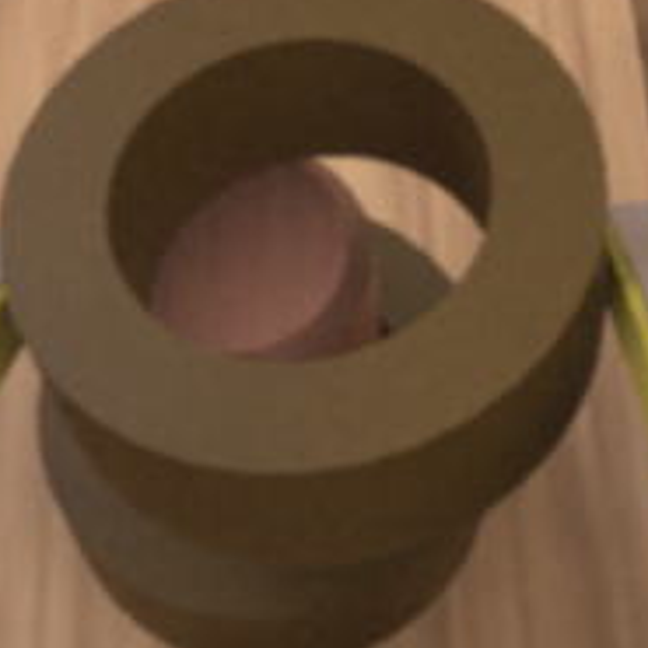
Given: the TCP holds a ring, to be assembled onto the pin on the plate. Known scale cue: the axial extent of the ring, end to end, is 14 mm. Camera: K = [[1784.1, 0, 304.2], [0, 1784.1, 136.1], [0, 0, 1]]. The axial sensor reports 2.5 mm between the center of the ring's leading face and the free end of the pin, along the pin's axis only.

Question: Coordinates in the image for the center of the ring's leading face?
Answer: (322, 302)

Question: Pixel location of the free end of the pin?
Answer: (229, 246)

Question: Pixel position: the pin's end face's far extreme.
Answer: (212, 149)

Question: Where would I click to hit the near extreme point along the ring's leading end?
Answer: (376, 560)

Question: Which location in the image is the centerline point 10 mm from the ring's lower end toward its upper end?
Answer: (304, 223)

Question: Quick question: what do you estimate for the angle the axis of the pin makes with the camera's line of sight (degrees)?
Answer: 30°

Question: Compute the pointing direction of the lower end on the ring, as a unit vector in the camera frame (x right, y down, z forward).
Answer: [0.13, 0.58, 0.80]

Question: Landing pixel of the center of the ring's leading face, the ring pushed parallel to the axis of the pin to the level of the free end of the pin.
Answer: (325, 318)

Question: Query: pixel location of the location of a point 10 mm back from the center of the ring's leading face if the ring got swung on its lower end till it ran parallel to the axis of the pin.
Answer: (312, 229)

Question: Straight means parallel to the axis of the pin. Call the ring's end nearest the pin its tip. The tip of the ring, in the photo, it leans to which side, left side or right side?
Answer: right

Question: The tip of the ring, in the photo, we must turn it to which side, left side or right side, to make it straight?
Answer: left

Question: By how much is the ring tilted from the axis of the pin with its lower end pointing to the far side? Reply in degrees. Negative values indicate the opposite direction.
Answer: -3

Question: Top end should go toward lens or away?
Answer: toward

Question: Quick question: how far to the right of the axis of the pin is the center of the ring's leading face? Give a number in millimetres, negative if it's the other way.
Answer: 5.8

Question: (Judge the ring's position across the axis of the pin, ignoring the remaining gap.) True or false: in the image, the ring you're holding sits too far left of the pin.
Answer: False

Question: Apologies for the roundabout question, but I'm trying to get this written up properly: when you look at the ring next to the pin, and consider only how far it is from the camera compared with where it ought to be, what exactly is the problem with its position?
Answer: It's too close to the camera

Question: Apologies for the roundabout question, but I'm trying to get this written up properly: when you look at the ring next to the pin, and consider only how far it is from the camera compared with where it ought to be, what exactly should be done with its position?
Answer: Move it farther from the camera
